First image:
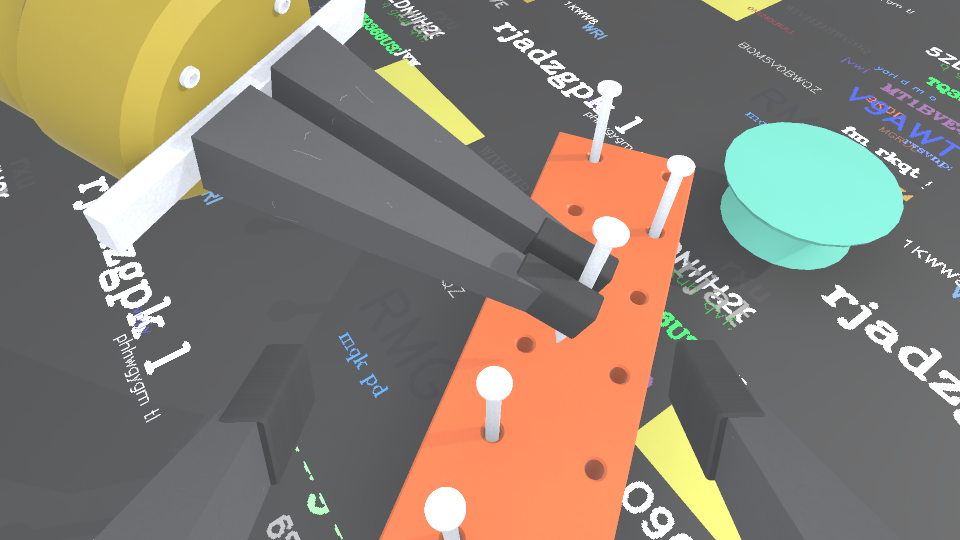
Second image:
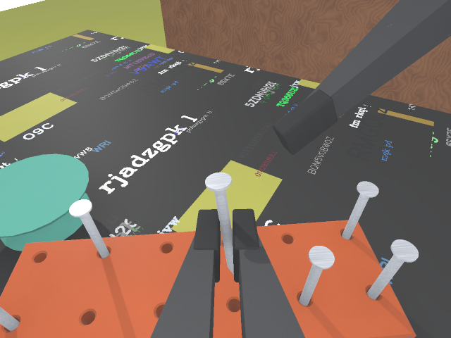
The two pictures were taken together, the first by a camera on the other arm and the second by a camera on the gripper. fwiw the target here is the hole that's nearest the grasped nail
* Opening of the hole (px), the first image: (525, 343)
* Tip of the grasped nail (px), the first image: (557, 342)
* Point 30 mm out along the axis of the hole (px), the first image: (531, 293)
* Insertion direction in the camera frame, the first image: [-0.01, 0.59, 0.81]
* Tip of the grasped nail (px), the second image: (233, 273)
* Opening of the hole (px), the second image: (234, 304)
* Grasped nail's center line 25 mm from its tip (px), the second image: (227, 235)
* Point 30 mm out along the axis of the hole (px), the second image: (235, 269)
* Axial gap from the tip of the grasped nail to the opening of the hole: 8.2 mm
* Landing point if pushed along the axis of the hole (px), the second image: (233, 282)
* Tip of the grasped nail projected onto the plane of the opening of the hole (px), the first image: (554, 354)
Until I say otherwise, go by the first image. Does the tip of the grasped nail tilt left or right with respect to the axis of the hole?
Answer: Left
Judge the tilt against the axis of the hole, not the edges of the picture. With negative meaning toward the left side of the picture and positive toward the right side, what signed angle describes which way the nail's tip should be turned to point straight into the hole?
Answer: +8°
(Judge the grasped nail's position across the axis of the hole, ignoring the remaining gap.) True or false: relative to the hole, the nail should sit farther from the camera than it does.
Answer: True
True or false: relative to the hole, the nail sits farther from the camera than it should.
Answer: False
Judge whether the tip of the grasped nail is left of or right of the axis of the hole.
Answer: Right
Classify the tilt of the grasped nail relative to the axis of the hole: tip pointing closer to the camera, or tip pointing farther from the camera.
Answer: Closer
